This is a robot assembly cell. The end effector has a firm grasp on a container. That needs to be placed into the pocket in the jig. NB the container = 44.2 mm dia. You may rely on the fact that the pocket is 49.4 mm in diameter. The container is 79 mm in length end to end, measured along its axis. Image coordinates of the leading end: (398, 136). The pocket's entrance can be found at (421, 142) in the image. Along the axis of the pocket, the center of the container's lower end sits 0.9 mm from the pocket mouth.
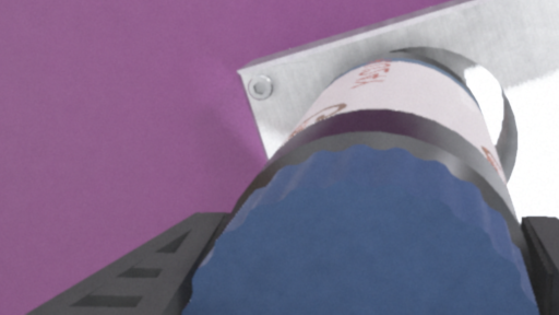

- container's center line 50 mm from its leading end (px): (381, 233)
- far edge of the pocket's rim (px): (421, 234)
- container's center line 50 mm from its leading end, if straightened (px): (392, 233)
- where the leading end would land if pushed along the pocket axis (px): (398, 135)
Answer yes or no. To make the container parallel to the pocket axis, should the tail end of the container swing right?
yes
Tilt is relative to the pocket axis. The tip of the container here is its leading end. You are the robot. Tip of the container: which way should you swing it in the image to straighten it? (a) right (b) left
b
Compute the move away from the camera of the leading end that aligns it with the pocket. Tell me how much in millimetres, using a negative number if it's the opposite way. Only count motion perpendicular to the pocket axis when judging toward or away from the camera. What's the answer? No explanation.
1.6
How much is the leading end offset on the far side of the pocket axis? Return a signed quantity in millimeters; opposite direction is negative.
-1.6
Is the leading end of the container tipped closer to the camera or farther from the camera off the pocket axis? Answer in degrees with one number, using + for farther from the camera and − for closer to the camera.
0
